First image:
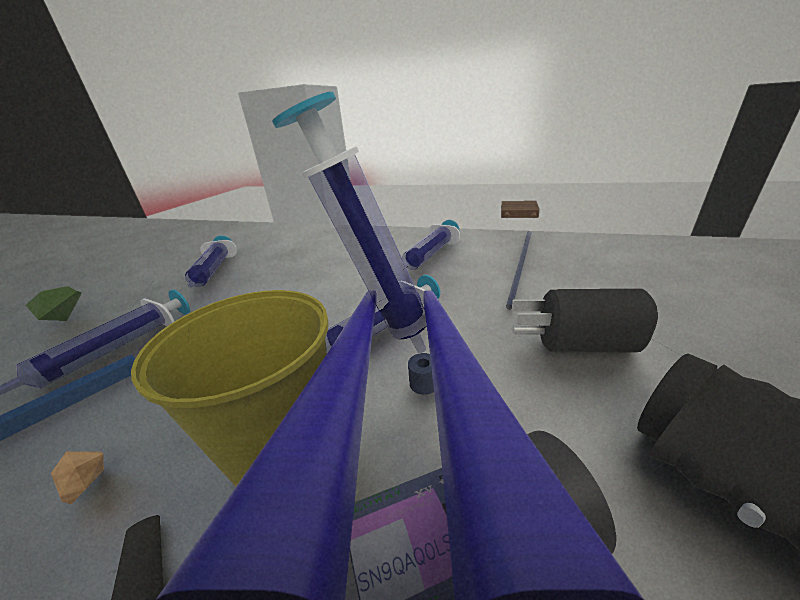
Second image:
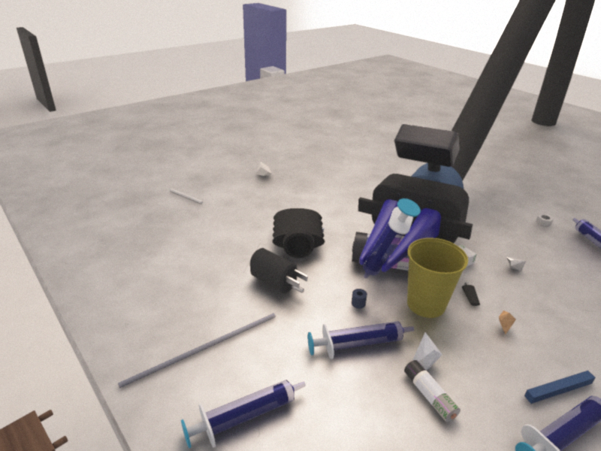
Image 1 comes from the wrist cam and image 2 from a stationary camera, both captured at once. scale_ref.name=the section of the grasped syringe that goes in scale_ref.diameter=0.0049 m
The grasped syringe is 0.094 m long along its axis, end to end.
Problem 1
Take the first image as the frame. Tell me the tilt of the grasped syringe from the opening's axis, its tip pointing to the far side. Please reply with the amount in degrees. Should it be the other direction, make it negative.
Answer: -1
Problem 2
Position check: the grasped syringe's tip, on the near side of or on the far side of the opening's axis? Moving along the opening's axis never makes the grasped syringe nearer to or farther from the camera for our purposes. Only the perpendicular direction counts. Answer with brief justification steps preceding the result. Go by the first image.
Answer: The first image: tip at (421, 349), opening at (423, 363)
The second image: tip at (365, 276), opening at (359, 293)
Let g be the gap along the axis, d the offset away from the first image's camera, and s the offset to the right in the first image
s ≈ -0.4 mm
In the first image it looks 5.4 mm out along the axis: 0.75 g + 0.66 d = 5.4
In the second image it looks 16.3 mm out along the axis: 0.75 g - 0.6 d + 0.25 s = 16.3
Solving: g = 14.9 mm, d = -8.7 mm
Answer: near side
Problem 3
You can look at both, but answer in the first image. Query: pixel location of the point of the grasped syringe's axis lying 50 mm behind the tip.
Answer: (369, 243)
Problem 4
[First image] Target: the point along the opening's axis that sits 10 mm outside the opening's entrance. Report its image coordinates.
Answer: (422, 345)
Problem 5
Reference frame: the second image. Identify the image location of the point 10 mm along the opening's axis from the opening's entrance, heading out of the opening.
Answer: (360, 285)
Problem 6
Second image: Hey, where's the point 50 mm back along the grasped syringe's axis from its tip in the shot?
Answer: (387, 242)
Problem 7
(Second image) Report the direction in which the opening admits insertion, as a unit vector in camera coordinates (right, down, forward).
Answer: [-0.02, 0.84, 0.54]
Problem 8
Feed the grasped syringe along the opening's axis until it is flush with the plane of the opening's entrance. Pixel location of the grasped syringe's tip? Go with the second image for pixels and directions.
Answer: (364, 288)
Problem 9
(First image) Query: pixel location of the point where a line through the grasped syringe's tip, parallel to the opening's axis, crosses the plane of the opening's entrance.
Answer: (423, 376)
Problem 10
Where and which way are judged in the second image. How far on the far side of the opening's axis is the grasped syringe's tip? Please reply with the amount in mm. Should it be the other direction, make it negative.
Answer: 7.8
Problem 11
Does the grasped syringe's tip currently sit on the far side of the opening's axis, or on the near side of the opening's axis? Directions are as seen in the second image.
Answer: far side
